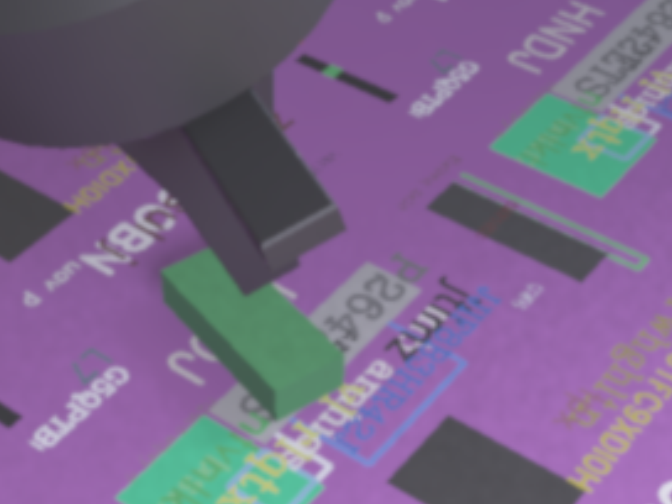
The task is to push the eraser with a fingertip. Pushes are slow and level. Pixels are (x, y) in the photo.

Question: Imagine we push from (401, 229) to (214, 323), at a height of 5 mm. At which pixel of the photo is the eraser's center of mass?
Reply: (250, 327)

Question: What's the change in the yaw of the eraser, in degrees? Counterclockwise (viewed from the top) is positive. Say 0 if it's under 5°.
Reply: 46
